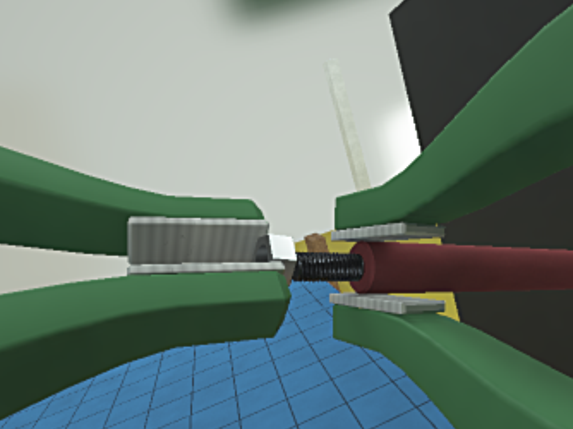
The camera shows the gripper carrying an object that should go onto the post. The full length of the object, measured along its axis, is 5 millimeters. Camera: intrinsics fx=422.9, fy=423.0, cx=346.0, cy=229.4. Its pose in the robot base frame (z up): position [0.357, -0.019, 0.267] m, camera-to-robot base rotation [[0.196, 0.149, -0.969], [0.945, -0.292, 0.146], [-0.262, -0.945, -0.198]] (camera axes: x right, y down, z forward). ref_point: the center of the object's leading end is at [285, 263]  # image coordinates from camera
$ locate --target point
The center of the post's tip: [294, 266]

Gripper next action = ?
Tilt the object's tail end 5° down in the image and 4° away from the camera, pivoting on its leading end. Move the object 0.7 mm down in the image and 2.9 mm toward the camera. Then slide it straight on.
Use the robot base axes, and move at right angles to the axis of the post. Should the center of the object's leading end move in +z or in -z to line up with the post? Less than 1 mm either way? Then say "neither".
neither
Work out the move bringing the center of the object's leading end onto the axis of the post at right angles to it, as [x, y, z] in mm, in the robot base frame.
[2.8, 0.8, -0.3]
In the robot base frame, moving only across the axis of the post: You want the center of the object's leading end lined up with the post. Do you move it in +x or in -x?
+x
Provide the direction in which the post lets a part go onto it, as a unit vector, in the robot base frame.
[-0.28, 0.88, -0.37]
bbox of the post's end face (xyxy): [288, 251, 299, 281]
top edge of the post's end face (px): [294, 251]
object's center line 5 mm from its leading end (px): [261, 260]
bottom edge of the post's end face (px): [293, 281]
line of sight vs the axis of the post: 68°
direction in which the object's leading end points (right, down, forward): [0.84, 0.14, 0.53]
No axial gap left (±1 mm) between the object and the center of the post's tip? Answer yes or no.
yes
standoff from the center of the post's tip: 0.7 mm
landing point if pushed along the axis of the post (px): [288, 263]
